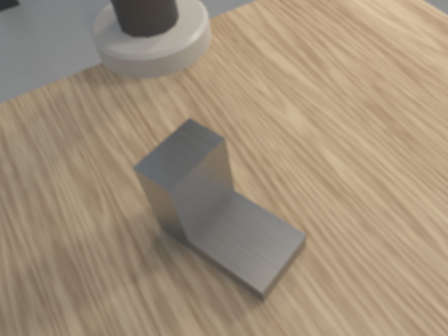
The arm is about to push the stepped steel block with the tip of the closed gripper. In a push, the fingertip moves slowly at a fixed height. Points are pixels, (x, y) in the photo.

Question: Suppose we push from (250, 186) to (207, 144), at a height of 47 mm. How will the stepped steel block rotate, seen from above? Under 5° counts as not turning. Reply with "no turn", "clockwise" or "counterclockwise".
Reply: counterclockwise
